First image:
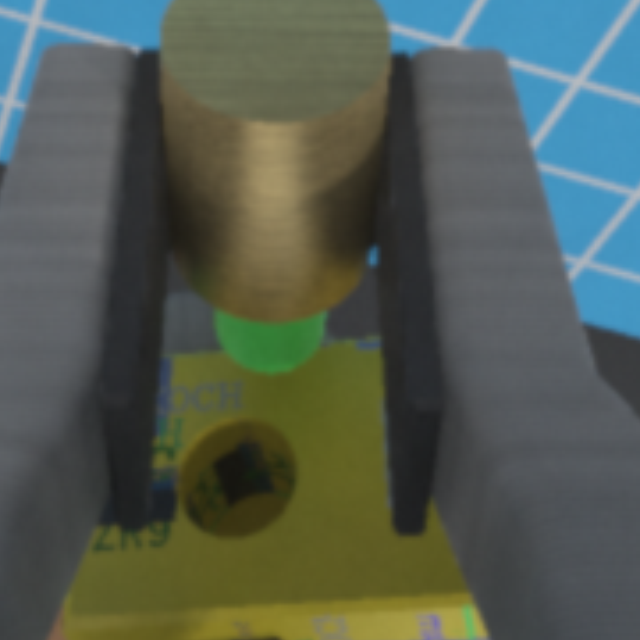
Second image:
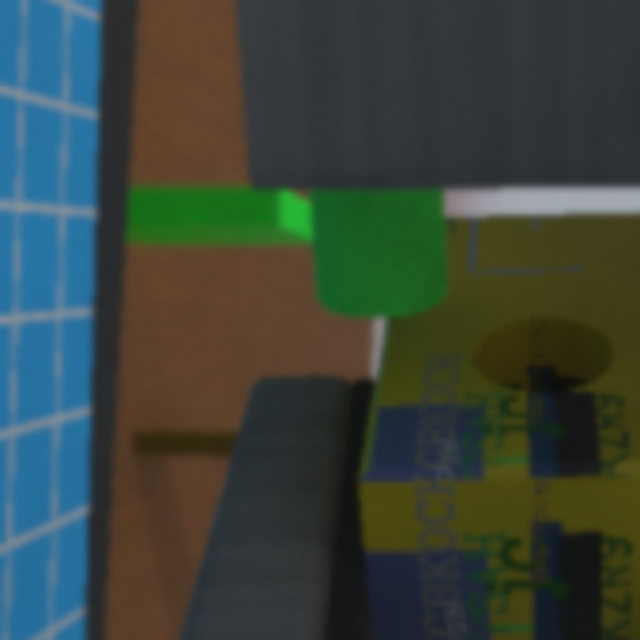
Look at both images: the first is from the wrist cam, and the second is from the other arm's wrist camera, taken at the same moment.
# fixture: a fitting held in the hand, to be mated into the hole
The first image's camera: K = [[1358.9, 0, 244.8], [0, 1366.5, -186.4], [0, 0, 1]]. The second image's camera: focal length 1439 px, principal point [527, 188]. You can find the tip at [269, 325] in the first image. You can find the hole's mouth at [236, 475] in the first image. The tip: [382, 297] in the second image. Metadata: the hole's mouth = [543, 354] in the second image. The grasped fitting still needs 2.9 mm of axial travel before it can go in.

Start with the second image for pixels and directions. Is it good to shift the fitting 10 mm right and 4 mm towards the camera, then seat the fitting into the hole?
No. Tilt the fitting's rear end 10° towards the camera, pivoting on its tip. Then make that move, and push it straight in.
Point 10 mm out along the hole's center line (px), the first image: [211, 404]
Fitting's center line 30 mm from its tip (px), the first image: [274, 65]
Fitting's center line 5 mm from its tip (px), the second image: [378, 225]
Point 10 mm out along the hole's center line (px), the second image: [540, 216]
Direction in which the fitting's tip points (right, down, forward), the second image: [0.03, 0.97, 0.25]
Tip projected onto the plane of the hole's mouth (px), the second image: [385, 334]
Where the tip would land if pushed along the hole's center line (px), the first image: [275, 345]
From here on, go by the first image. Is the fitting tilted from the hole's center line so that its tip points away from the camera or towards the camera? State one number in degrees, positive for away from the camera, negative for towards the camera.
3
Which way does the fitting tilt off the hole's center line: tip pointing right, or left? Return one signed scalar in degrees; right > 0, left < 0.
-10
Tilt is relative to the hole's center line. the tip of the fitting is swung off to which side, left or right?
left
